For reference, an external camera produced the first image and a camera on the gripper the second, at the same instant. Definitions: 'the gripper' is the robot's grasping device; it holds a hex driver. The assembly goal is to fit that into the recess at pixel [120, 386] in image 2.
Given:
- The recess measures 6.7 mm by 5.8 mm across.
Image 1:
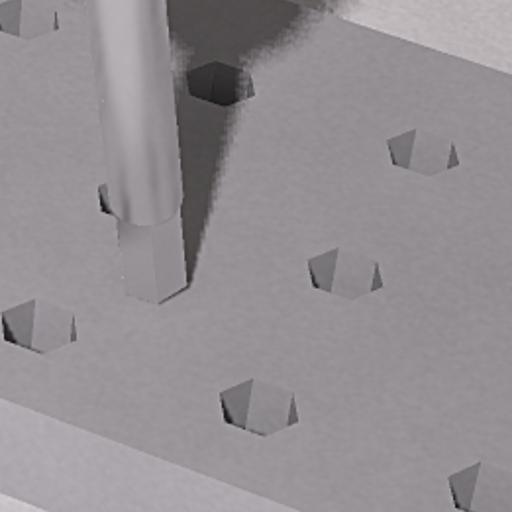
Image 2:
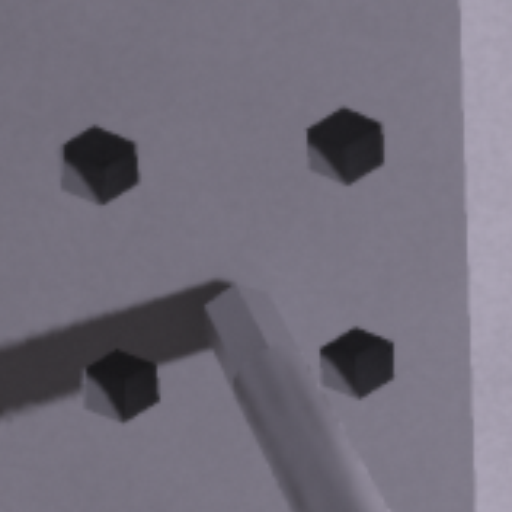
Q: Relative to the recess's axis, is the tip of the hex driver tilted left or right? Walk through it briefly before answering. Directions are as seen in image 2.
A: Tip at [235, 312]
20 mm back along its center line: [310, 455]
If it were straight, that would be at [244, 448]
The difference has a component of 66.6 px right
At about 14.5 px/mm, that's 66.6 / 14.5 = 4.6 mm
Its rear end leans asin(4.6 / 20) = 13° that way, so its tip points left
Answer: Left
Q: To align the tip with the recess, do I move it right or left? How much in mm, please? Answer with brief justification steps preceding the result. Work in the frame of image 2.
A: Tip at [235, 312], recess at [120, 386]
Gap along the axis ≈ 0.7 mm
Pushed straight in, it lands at [235, 308]
Its miss has a component of 116.6 px right
Scale that way ≈ 13.11 px/mm
Offset = 116.6 / 13.11 = 8.9 mm
Answer: 8.9 mm left
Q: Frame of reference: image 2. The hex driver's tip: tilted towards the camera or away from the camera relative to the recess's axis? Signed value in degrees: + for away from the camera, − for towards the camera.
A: -4
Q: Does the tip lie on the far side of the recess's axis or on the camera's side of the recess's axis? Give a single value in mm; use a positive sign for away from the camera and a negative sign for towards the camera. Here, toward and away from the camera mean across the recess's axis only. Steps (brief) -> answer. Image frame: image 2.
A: Image 2: tip at [235, 312], recess at [120, 386]
Image 1: tip at [154, 278], recess at [133, 199]
Let g be the gap along the axis, d the offset away from image 2's camera, and s the offset to the right in image 2
s ≈ 8.9 mm
In image 2 it looks -5.7 mm out along the axis: 0.5 g + 0.87 d - 0.04 s = -5.7
In image 1 it looks -6.2 mm out along the axis: 0.78 g + 0.25 d - 0.57 s = -6.2
Solving: g = 0.6 mm, d = -6.5 mm
Answer: -6.5
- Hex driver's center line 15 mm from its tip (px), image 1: [141, 154]
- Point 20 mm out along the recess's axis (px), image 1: [157, 2]
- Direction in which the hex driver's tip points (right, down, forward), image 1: [0.10, 0.59, 0.80]
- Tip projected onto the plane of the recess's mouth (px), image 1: [153, 285]
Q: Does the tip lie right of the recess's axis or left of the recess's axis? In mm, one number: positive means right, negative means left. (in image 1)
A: 2.5
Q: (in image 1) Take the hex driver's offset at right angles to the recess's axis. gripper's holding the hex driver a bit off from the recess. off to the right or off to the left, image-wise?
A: to the right
